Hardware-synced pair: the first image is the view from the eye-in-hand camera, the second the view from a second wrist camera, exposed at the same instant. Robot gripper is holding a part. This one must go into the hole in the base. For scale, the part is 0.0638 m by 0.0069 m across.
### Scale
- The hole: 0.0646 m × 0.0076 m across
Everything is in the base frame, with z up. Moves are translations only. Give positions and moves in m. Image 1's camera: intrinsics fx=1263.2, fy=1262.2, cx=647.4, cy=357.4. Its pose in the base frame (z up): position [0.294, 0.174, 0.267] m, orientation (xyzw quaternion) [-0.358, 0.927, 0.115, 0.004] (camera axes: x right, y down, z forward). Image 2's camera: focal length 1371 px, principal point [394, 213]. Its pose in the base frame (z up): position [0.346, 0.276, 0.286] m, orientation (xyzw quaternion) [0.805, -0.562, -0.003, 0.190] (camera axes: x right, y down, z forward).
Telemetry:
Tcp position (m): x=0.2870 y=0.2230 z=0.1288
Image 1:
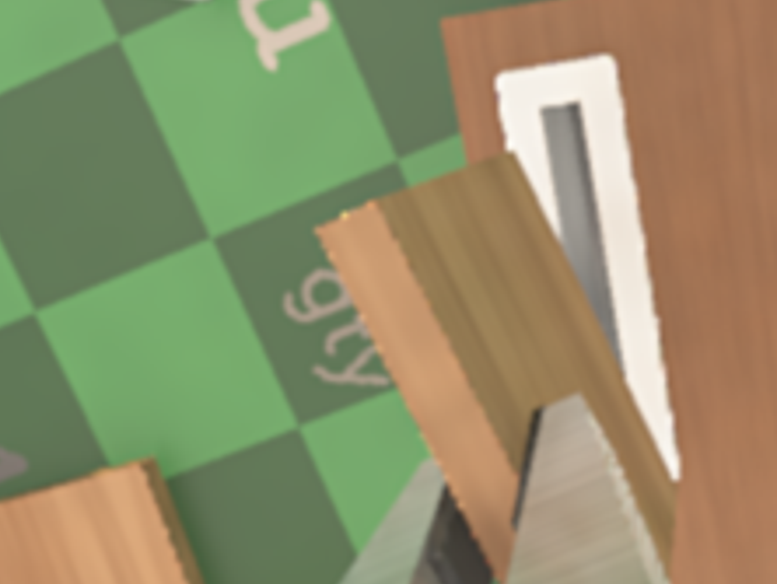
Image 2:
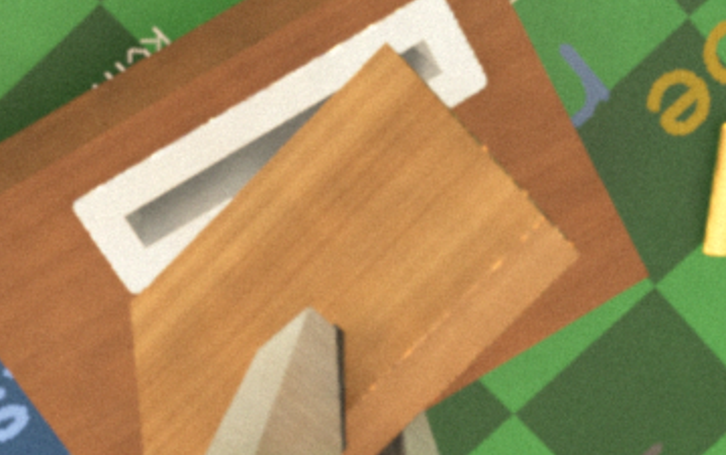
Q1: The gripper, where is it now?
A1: x=0.2870 y=0.2230 z=0.1288
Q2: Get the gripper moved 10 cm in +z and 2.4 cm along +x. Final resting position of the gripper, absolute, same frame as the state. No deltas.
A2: x=0.3110 y=0.2230 z=0.2288
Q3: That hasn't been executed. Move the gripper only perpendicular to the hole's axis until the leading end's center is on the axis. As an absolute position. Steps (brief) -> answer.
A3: Now at x=0.2870 y=0.2230 z=0.1288
Move by x=0.0042 y=-0.0036 z=0.0000
x: 0.2870 + 0.0042 = 0.2912
y: 0.2230 - 0.0036 = 0.2194
z: 0.1288 + 0.0000 = 0.1288
So: x=0.2912 y=0.2194 z=0.1288
